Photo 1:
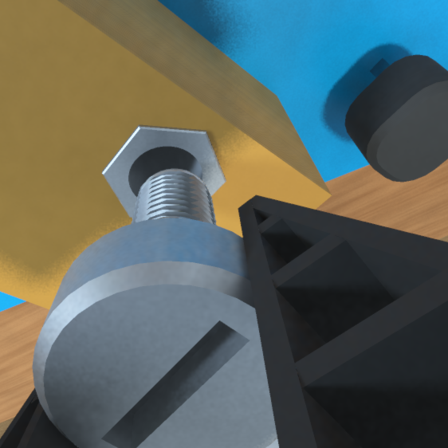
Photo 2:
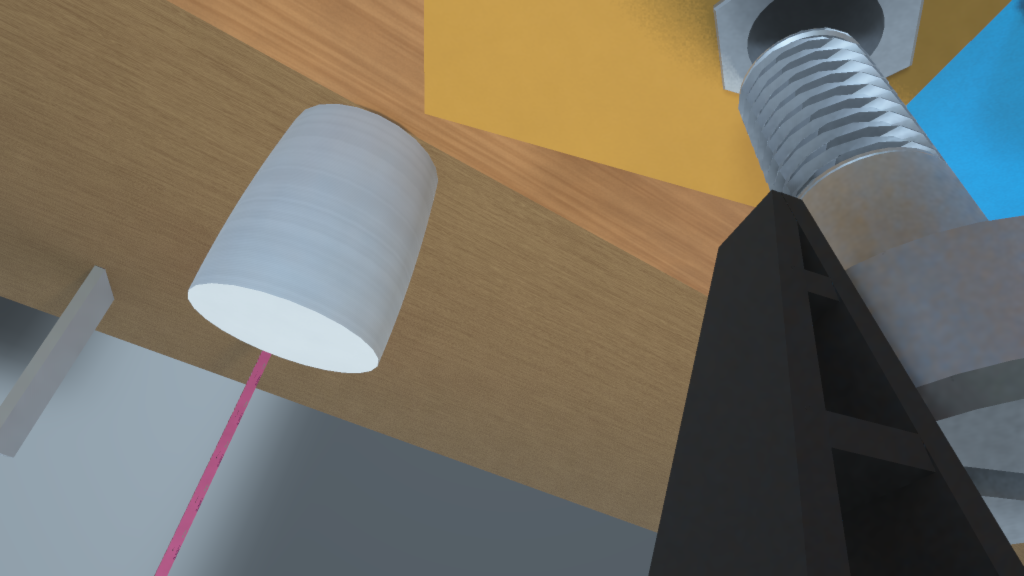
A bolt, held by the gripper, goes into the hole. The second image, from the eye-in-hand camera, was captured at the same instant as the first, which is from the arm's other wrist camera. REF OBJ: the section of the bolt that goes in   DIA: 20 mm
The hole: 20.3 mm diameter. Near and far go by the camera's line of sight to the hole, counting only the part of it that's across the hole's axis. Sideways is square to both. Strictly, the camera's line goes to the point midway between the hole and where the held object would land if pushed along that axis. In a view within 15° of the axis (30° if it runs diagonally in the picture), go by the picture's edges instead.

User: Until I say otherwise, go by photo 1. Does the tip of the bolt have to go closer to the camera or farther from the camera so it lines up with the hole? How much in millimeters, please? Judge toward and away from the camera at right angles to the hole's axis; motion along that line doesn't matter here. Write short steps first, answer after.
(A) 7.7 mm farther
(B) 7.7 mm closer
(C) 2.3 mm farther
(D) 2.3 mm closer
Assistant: Photo 1: tip at (174, 202), hole at (165, 178)
Photo 2: tip at (799, 84), hole at (812, 38)
Let g be the gap along the axis, d the offset away from photo 1's camera, and s the offset to the right in photo 1
s ≈ 1.5 mm
In photo 1 it looks 6.7 mm out along the axis: 0.58 g + 0.81 d - 0.01 s = 6.7
In photo 2 it looks -1.9 mm across the axis (right is positive): -0.97 d + 0.22 s = -1.9
Solving: g = 8.4 mm, d = 2.3 mm
Answer: D

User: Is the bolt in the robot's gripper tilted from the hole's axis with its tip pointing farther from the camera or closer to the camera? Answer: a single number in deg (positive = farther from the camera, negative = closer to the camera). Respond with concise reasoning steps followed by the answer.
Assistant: Tip at (174, 202)
50 mm back along its center line: (172, 314)
If it were straight, that would be at (198, 370)
The difference has a component of 47.9 px closer to the camera
At about 3.29 px/mm, that's 47.9 / 3.29 = 14.6 mm
Its rear end leans asin(14.6 / 50) = 17° that way, so its tip points farther from the camera
Answer: 17

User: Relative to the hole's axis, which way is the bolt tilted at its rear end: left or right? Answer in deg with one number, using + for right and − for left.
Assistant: -4

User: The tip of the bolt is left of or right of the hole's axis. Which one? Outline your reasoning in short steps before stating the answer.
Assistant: Tip at (174, 202), hole at (165, 178)
Gap along the axis ≈ 8.3 mm
Pushed straight in, it lands at (171, 184)
Its miss has a component of 5.6 px right
Scale that way ≈ 3.63 px/mm
Offset = 5.6 / 3.63 = 1.5 mm
Answer: Right
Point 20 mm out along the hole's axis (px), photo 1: (171, 226)
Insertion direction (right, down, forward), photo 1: [-0.09, -0.66, 0.74]
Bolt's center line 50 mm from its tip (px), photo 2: (930, 327)
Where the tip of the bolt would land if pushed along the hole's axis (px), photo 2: (800, 50)

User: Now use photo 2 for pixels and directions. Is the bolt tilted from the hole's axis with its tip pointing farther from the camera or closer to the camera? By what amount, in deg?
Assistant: Farther, 8 degrees

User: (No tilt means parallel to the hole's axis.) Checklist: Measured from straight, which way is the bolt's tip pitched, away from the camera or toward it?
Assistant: The tip is pitched 8° away from the camera.
